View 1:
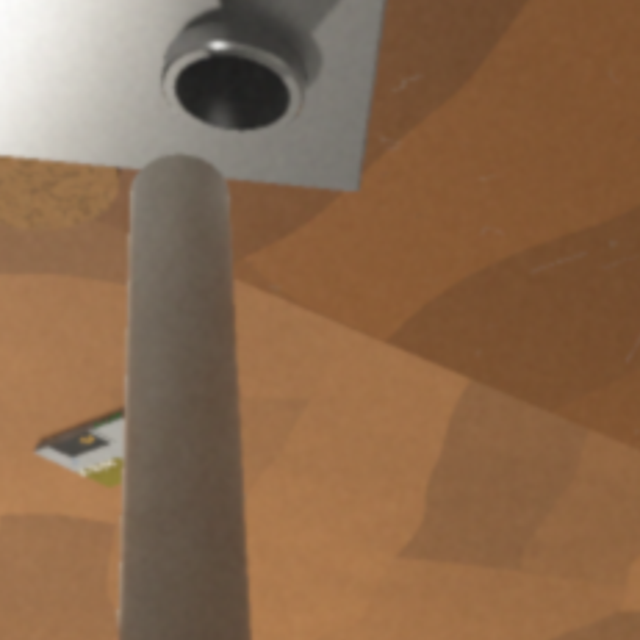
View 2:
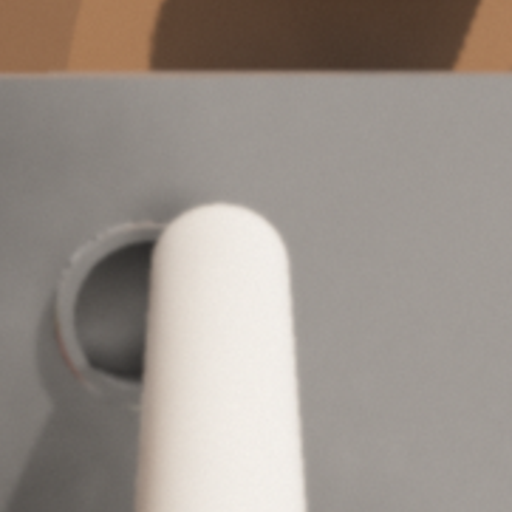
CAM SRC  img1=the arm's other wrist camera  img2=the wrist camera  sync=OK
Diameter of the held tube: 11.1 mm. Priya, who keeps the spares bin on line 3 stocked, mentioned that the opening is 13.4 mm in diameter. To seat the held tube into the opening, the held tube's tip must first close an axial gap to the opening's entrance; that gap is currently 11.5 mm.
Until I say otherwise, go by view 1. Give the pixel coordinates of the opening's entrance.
(232, 94)
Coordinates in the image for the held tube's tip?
(180, 195)
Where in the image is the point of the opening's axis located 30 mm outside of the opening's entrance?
(202, 319)
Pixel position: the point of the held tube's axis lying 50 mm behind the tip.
(183, 513)
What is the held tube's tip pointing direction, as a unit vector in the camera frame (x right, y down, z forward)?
[-0.09, -0.68, 0.73]
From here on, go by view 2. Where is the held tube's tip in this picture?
(219, 268)
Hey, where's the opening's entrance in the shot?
(150, 317)
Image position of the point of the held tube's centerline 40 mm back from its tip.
(220, 497)
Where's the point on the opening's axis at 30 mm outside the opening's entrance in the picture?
(189, 338)
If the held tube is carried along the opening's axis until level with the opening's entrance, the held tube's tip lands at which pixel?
(203, 263)
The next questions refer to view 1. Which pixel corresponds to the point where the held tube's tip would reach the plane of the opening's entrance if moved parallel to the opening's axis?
(191, 114)
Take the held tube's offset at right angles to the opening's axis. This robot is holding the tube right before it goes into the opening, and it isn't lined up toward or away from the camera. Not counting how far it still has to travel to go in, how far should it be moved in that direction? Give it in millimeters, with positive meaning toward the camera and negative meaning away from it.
+4.9 mm
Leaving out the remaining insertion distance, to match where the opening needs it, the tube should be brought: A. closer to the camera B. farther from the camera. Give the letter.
A
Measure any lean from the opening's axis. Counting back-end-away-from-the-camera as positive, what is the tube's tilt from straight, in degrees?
-21 degrees
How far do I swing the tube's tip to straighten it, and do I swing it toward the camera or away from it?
21°, toward the camera
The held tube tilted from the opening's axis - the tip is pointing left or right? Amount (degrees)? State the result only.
left, 5°
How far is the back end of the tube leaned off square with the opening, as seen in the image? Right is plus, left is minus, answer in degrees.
5°
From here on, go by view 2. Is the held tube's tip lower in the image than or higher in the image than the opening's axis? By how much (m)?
higher, 0.0046 m
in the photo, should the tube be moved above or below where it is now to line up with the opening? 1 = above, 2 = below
2
